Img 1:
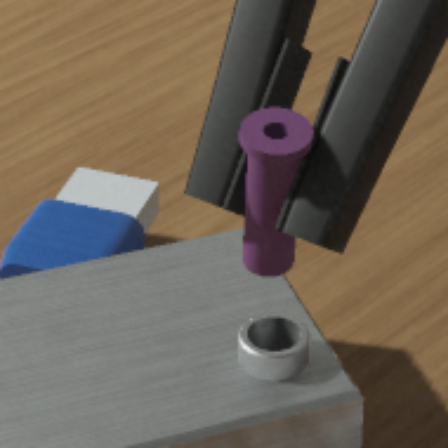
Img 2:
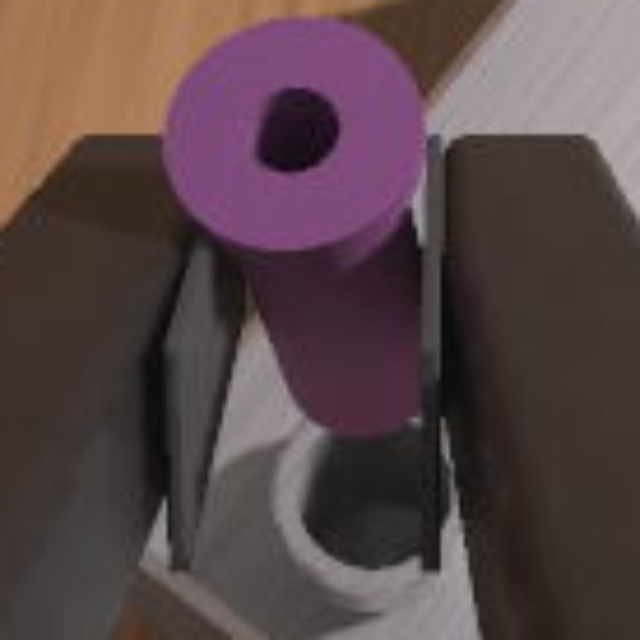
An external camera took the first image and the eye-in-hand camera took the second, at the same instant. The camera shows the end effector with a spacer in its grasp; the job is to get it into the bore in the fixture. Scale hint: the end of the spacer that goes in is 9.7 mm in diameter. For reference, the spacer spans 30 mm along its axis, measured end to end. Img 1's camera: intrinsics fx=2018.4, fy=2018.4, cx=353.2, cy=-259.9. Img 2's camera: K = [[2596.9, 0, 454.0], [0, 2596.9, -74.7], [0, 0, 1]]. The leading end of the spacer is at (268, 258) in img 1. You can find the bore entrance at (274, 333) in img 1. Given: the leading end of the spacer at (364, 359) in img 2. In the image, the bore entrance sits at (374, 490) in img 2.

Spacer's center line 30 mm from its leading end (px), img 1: (276, 131)
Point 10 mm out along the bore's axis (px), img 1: (275, 289)
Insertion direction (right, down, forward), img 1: [-0.04, 0.93, 0.36]
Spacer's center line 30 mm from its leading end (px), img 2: (292, 130)
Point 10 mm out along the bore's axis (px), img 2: (370, 450)
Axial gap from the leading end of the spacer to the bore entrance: 18.9 mm
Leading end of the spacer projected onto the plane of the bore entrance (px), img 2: (373, 443)
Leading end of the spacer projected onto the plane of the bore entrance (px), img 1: (265, 342)
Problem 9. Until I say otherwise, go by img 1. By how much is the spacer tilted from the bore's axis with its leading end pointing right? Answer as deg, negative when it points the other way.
-1.5
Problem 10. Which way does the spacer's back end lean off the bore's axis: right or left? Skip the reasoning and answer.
Right
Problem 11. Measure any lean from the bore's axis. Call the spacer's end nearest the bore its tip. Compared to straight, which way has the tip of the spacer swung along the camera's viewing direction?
Away from the camera
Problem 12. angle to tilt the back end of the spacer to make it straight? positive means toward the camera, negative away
-7.2°
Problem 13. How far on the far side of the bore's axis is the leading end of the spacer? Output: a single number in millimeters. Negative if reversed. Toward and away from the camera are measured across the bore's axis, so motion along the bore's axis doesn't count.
-2.7
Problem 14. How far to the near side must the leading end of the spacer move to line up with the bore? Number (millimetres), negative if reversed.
-2.7
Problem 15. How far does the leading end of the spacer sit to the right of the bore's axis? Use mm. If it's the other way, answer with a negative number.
-1.5
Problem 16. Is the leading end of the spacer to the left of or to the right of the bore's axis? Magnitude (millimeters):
Left, 1.5 mm
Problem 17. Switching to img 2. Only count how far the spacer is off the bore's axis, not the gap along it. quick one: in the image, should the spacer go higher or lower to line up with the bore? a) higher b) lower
b
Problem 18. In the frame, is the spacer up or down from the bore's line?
It's up from the line in the frame.
